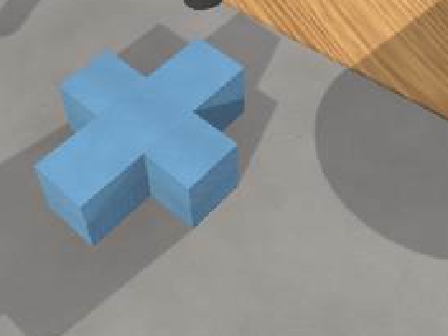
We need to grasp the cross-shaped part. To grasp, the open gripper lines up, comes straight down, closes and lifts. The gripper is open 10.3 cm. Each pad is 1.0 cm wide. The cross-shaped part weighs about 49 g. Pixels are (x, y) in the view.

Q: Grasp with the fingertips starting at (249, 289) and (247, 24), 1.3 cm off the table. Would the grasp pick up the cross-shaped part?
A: No
